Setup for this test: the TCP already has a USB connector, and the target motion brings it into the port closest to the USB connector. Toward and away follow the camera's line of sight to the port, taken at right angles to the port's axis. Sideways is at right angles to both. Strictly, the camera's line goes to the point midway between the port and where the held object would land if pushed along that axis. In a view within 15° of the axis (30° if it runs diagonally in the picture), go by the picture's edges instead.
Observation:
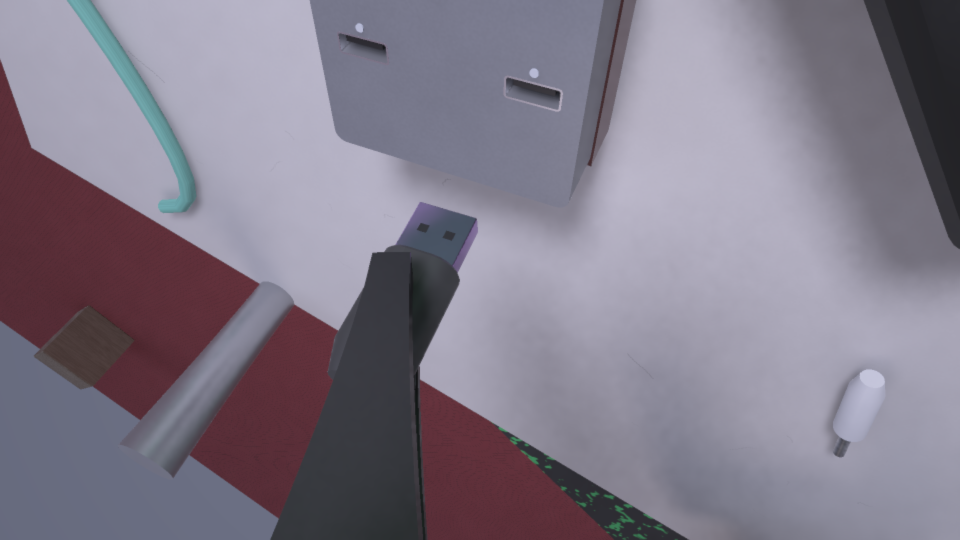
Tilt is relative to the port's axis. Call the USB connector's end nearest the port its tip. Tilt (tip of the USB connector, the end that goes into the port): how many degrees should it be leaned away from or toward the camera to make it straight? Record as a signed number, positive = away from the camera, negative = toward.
5.5°
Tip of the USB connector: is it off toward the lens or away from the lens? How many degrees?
Toward the lens, 5.5°
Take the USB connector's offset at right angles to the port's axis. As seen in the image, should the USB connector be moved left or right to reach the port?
Right
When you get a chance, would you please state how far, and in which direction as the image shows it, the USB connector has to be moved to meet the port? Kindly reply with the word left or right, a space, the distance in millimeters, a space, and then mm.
right 1 mm
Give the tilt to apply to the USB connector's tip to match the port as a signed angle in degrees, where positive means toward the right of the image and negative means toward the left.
+3.6°
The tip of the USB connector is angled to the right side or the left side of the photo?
It is angled to the left side.
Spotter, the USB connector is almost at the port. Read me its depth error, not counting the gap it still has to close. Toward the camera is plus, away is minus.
-7 mm
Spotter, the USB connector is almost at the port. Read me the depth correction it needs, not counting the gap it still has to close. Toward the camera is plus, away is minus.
+7 mm
